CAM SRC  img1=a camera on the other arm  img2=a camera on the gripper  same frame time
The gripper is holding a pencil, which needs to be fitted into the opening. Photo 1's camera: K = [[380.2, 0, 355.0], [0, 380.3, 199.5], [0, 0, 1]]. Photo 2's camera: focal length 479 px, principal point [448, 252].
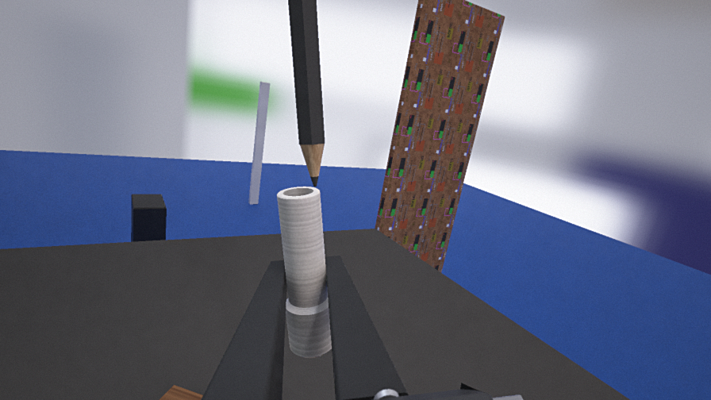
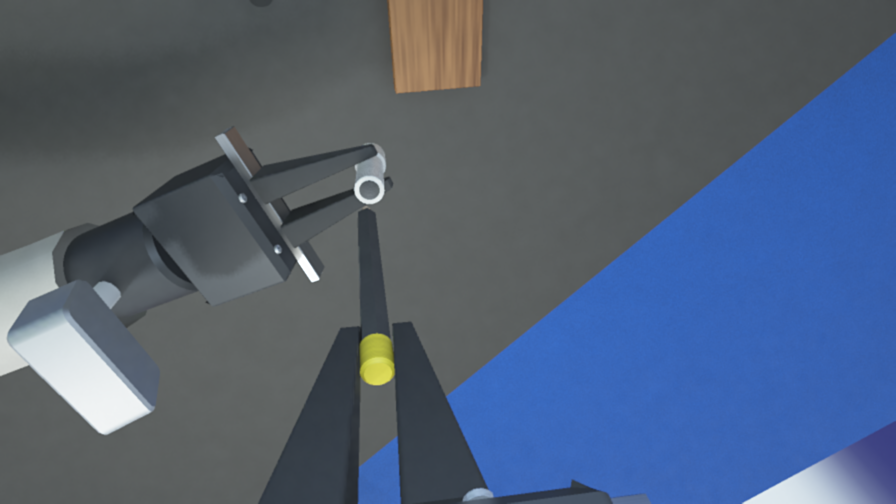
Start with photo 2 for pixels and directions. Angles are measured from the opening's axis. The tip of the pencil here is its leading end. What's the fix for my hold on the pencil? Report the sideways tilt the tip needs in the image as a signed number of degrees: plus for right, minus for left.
2°
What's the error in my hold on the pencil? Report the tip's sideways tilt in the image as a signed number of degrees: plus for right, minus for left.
-2°
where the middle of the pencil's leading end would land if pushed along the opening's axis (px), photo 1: [315, 194]
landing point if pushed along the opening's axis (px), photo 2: [365, 204]
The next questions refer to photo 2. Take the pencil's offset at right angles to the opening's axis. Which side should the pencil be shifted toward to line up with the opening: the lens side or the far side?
the lens side
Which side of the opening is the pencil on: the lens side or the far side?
the far side
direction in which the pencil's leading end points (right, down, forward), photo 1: [0.04, 0.97, 0.25]
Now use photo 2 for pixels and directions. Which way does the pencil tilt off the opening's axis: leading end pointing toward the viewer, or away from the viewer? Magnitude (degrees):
away, 1°
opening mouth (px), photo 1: [298, 191]
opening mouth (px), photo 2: [369, 190]
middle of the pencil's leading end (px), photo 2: [365, 206]
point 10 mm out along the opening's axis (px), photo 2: [369, 197]
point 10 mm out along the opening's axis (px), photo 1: [295, 162]
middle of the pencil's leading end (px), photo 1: [315, 186]
